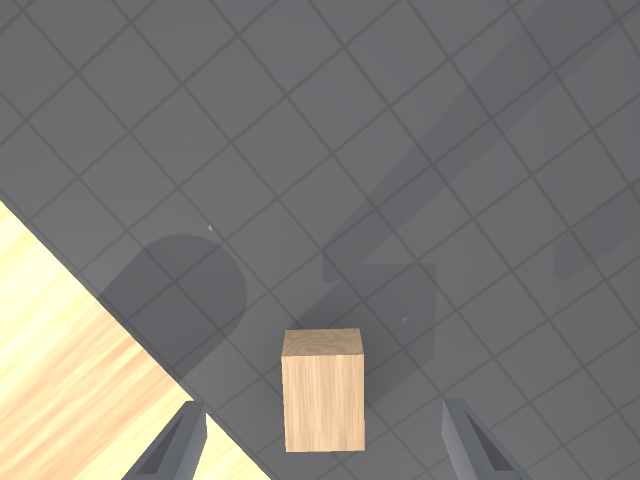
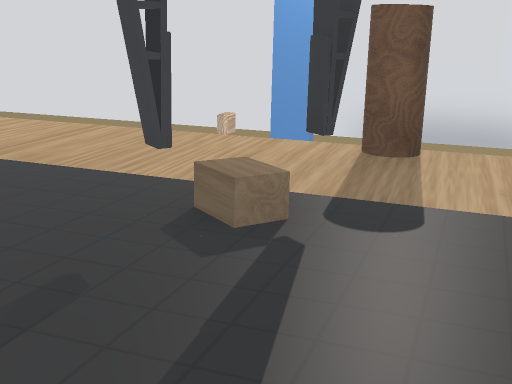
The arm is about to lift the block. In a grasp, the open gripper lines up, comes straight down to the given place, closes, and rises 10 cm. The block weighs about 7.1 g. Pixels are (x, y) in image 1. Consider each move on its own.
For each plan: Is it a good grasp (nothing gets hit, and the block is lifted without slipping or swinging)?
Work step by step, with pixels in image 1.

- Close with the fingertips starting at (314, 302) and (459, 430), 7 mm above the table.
Way in: clear.
The fingers overlap it by 10 mm from their tips.
They meet a corner or a slope.
That's too steep for friction to hold.
Answer: No.

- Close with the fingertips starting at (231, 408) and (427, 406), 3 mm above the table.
Way in: clear.
The fingers overlap it by 14 mm from their tips.
Width at the pads: 22 mm
Once gripped, the pads press on it head-on.
Weight: about 7.1 g
Center of mass: (323, 388), 11 mm horizontally from the middle of where it's gripped
The pads can hold that.
Answer: Yes.

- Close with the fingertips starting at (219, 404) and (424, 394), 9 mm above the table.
Way in: clear.
The fingers overlap it by 8 mm from their tips.
Width at the pads: 22 mm
Once gripped, the pads press on it head-on.
Weight: about 7.1 g
Center of mass: (323, 388), 3 mm horizontally from the middle of where it's gripped
The pads can hold that.
Answer: Yes.

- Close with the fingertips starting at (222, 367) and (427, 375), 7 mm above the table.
Way in: clear.
The fingers overlap it by 10 mm from their tips.
Width at the pads: 22 mm
Once gripped, the pads press on it head-on.
Weight: about 7.1 g
Center of mass: (323, 388), 5 mm horizontally from the middle of where it's gripped
The pads can hold that.
Answer: Yes.

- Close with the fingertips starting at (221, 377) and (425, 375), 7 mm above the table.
Way in: clear.
The fingers overlap it by 11 mm from their tips.
Width at the pads: 22 mm
Once gripped, the pads press on it head-on.
Weight: about 7.1 g
Center of mass: (323, 388), 3 mm horizontally from the middle of where it's gripped
The pads can hold that.
Answer: Yes.
